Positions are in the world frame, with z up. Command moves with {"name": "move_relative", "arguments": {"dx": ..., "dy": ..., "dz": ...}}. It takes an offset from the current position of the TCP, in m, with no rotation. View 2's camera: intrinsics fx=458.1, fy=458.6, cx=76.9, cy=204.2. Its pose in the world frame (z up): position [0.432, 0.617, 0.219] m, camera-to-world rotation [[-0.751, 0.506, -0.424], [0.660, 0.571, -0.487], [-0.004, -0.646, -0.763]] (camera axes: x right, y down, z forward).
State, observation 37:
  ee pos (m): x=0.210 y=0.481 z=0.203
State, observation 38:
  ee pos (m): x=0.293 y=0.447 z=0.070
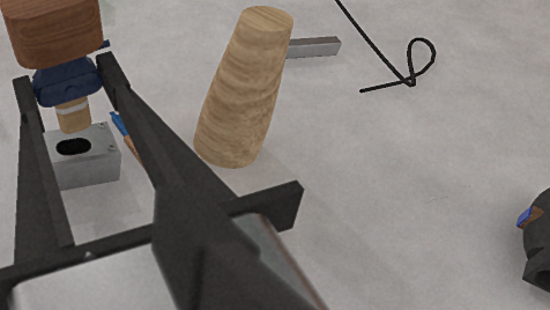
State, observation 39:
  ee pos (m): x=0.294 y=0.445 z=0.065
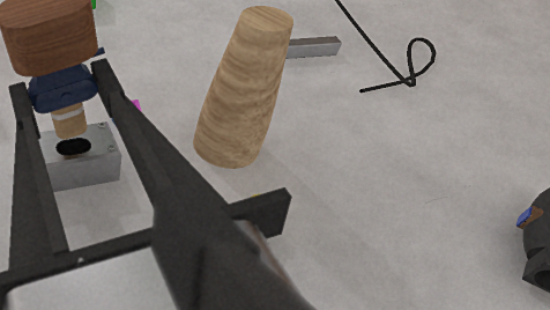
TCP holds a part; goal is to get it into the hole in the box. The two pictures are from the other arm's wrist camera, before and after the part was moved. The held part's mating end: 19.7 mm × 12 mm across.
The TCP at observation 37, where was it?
x=0.210 y=0.481 z=0.203
